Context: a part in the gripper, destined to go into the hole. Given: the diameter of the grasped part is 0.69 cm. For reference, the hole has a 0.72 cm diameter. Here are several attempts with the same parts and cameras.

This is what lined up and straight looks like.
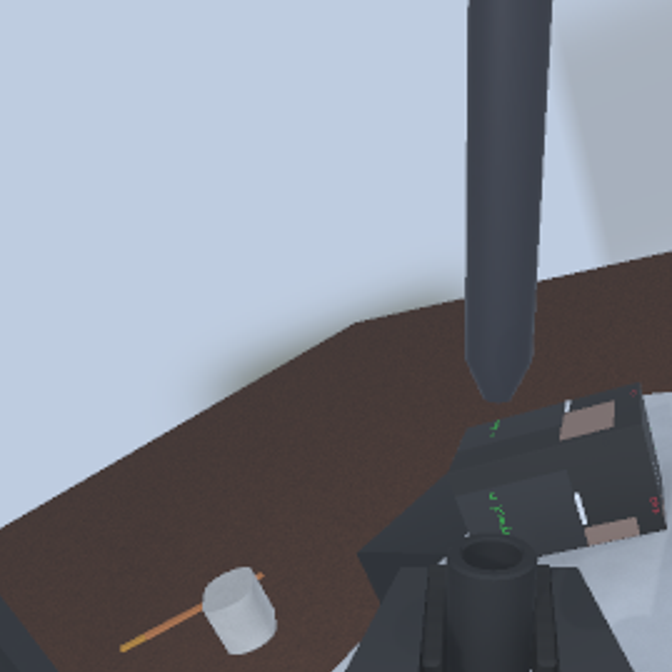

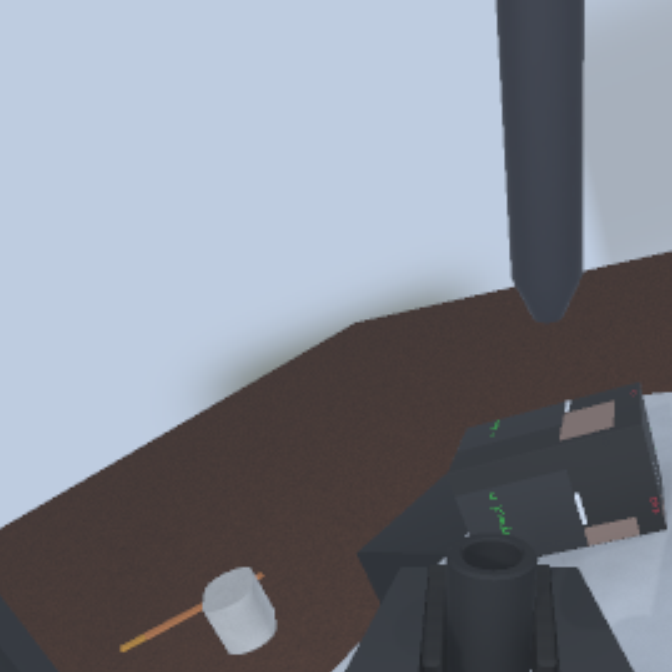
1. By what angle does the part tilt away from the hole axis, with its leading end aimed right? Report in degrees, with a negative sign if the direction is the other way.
5
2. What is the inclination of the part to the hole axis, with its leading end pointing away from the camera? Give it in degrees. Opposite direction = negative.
8
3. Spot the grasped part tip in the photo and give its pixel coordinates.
(548,317)
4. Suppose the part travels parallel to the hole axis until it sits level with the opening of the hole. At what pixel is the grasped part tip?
(532,550)
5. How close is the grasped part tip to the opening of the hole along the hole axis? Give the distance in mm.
26.8 mm

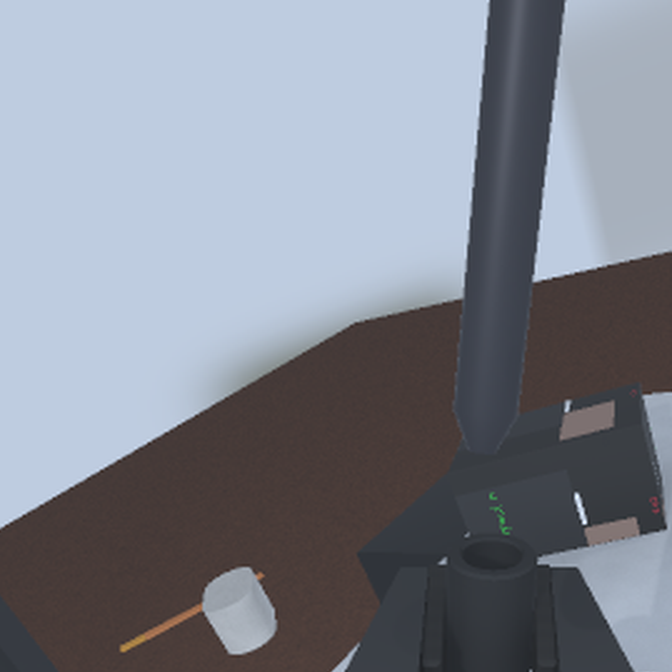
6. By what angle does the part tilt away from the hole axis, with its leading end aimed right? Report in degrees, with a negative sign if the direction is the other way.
-4
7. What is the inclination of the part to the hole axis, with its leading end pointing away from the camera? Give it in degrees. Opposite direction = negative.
-14
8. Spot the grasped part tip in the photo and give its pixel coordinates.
(481,451)
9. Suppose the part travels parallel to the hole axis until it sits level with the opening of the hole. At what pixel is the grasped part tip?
(479,553)
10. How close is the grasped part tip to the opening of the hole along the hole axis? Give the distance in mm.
12.8 mm

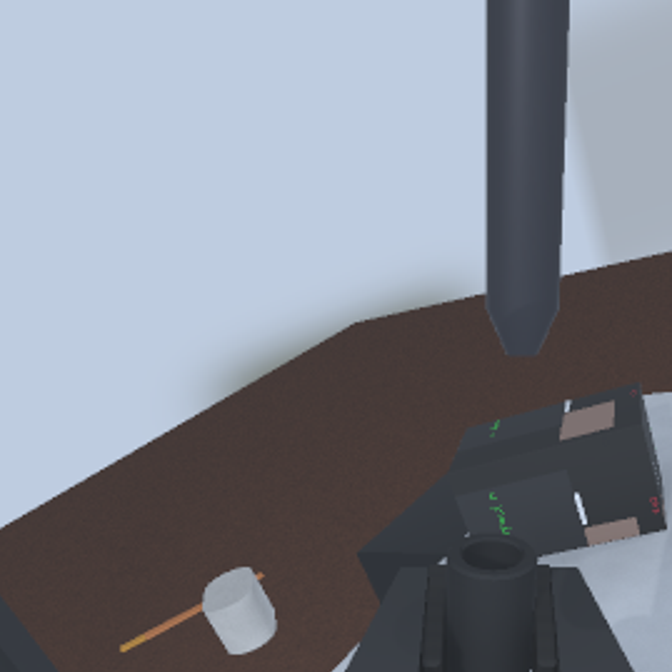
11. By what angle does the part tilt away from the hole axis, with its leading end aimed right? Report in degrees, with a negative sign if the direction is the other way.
2
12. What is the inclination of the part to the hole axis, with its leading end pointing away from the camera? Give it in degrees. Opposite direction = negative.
-9
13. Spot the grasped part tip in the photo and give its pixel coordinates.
(521,354)
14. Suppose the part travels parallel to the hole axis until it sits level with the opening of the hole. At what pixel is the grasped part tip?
(511,568)
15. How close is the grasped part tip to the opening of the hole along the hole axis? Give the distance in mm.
24.3 mm

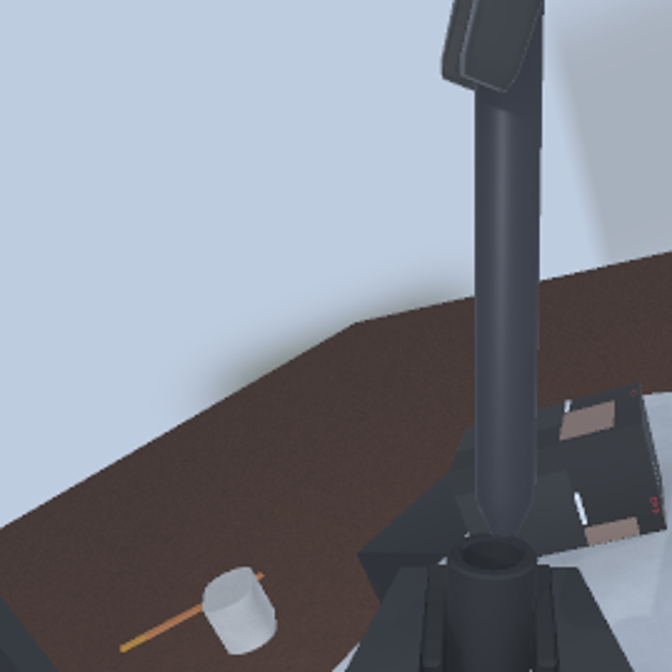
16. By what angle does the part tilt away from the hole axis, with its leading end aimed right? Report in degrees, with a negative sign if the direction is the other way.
2
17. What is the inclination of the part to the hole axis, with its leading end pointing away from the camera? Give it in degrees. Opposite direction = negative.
-20
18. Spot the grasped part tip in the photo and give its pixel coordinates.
(504,534)
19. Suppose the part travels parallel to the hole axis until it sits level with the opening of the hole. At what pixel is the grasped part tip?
(503,552)
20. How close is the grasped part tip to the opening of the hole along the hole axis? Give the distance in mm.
2.4 mm

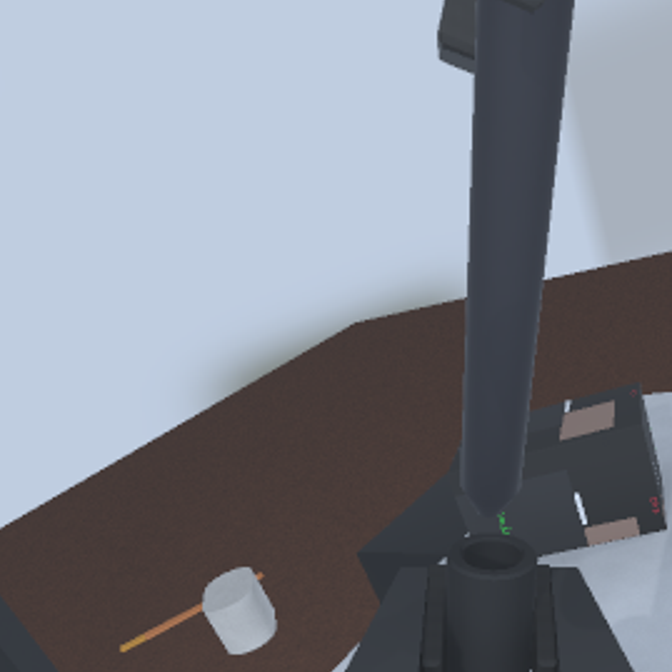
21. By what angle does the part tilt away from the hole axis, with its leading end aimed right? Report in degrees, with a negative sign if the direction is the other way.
-2
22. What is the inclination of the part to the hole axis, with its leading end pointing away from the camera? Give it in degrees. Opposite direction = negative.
17
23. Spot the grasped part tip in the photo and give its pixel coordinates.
(488,509)
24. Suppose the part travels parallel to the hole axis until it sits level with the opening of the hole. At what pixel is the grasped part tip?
(487,538)
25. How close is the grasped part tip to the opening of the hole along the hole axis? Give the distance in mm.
4.0 mm

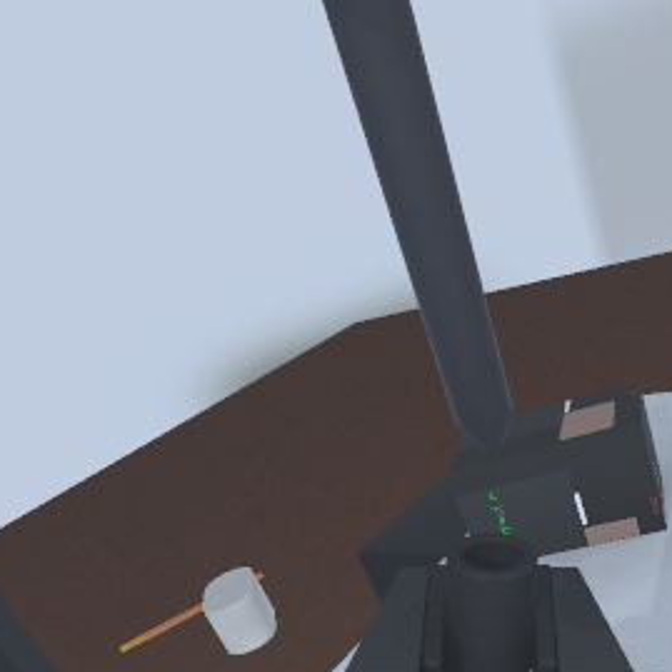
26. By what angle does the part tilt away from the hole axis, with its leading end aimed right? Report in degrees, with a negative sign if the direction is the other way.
15
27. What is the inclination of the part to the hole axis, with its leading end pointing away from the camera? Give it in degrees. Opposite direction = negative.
12
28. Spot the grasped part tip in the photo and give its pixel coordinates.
(492,442)
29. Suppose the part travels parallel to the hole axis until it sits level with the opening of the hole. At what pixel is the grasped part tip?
(489,519)
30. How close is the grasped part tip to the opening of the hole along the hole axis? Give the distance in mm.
10.3 mm

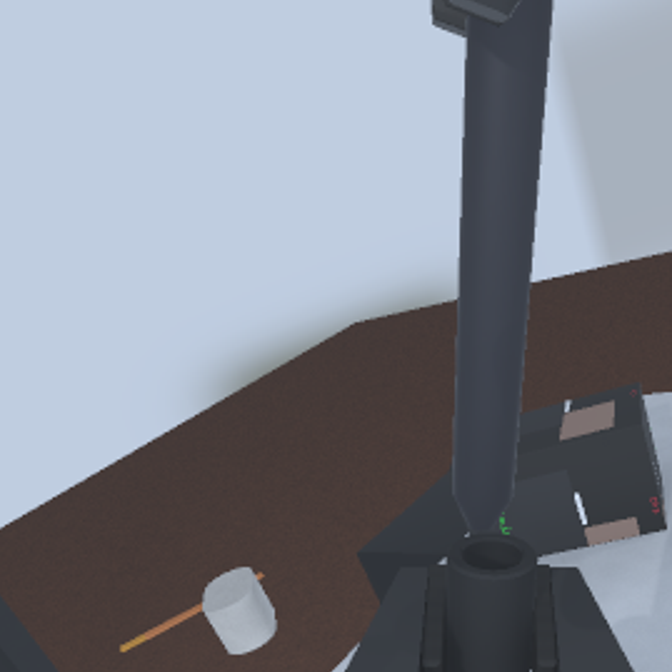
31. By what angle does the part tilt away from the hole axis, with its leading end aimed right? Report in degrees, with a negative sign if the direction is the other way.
-2
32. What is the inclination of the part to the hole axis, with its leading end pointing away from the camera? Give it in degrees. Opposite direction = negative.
1
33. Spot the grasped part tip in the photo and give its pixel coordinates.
(480,525)
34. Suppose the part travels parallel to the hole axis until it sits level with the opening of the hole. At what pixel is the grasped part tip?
(480,553)
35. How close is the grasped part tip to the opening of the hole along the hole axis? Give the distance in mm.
3.8 mm
